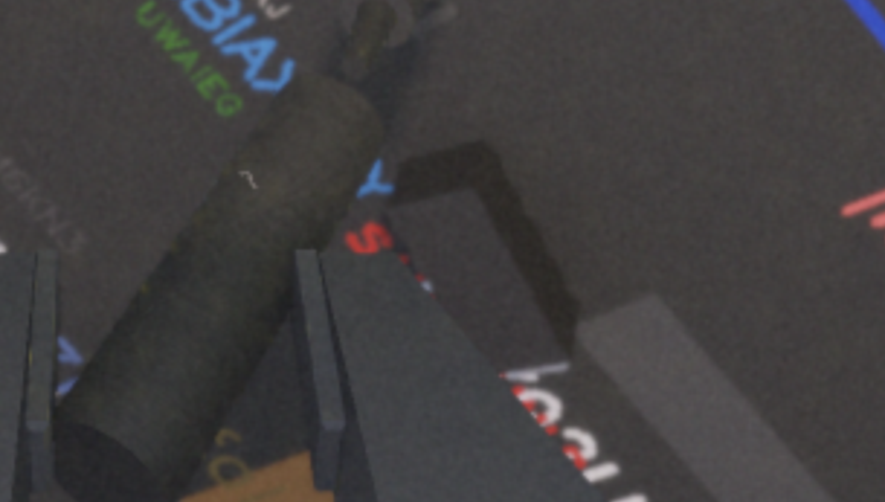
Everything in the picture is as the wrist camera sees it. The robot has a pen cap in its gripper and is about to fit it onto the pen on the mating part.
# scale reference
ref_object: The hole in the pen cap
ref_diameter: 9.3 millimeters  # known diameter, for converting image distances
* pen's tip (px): (354, 69)
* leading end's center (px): (330, 121)
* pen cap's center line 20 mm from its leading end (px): (239, 262)
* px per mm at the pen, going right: 10.2
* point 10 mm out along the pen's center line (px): (330, 126)
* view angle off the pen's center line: 36°
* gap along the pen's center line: 5.8 mm
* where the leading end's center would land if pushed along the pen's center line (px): (343, 88)
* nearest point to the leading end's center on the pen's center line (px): (340, 101)
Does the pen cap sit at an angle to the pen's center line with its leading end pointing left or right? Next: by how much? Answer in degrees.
7° right
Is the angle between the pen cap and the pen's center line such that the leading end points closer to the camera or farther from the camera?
closer
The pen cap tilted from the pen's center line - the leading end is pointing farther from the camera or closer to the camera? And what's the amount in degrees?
9° closer
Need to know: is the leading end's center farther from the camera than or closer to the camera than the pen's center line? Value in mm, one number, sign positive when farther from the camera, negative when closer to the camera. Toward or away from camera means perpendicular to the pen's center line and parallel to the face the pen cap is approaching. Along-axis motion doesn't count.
+2.7
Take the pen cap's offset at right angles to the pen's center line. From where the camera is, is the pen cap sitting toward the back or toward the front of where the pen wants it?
back
